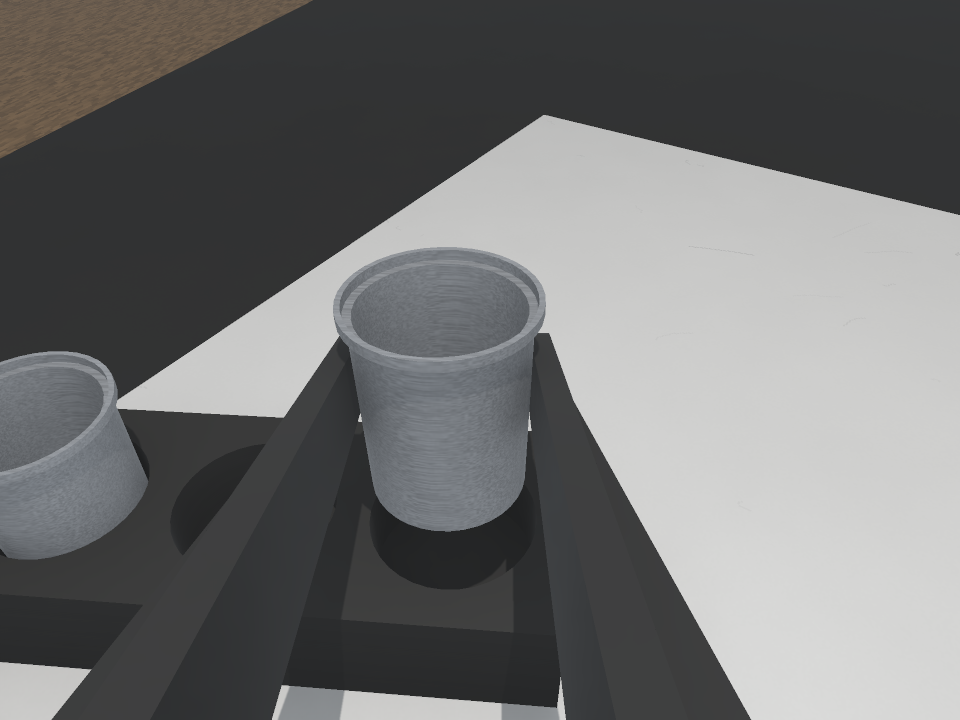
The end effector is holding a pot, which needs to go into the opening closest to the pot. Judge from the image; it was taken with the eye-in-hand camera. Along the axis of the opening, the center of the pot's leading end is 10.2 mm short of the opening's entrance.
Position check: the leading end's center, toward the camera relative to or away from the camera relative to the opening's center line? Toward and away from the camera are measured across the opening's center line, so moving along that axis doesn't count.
away
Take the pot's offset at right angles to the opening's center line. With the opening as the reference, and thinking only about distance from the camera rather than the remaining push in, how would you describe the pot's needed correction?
Closer to the camera
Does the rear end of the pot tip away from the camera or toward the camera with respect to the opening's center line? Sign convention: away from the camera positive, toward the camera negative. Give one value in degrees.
3
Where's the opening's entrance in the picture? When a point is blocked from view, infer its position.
(453, 515)
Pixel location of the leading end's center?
(449, 471)
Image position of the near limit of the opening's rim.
(457, 589)
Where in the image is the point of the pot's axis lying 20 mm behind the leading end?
(444, 390)
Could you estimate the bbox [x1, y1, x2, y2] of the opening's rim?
[369, 453, 536, 589]
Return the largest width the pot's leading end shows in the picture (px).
152
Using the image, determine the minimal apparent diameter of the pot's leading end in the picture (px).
109
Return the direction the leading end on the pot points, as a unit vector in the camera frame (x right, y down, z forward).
[0.01, 0.80, 0.60]
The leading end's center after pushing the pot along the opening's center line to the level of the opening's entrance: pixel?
(451, 505)
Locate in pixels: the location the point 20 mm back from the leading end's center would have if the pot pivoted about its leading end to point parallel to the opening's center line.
(444, 394)
